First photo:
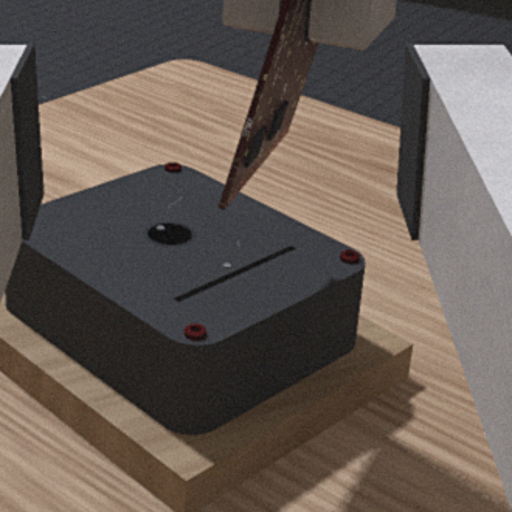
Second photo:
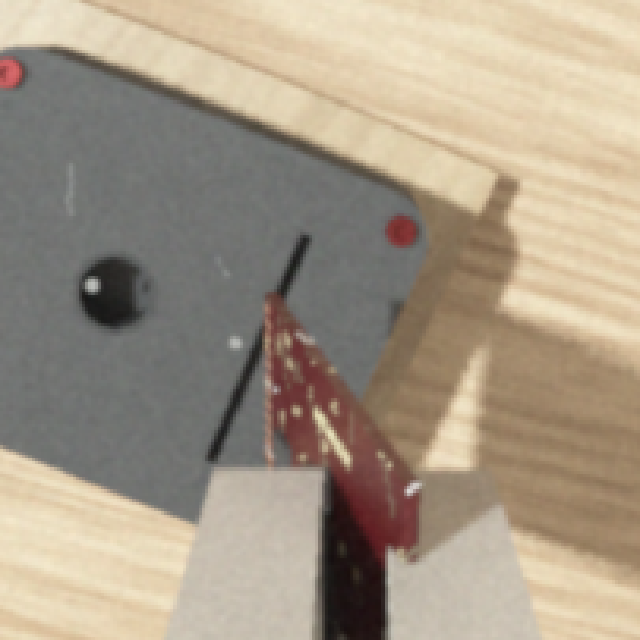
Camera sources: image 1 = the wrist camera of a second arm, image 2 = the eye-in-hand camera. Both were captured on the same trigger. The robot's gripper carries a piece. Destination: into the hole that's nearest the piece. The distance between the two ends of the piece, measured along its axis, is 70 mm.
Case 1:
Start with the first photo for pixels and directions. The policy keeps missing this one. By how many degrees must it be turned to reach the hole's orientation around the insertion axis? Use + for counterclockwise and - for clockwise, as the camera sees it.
-23°
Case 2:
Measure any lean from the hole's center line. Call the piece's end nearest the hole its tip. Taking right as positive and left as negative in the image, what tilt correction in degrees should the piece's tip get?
12°
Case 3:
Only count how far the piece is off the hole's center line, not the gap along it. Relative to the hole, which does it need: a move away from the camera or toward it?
away
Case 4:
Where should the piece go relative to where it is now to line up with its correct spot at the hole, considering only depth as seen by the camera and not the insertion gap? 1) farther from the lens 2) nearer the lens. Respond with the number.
1
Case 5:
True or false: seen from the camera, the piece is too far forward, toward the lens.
True
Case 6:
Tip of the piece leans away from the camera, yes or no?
Yes
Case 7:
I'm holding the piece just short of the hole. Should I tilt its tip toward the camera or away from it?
Toward the camera.
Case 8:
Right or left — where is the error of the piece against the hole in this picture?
Right
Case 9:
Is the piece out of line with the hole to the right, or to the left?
right
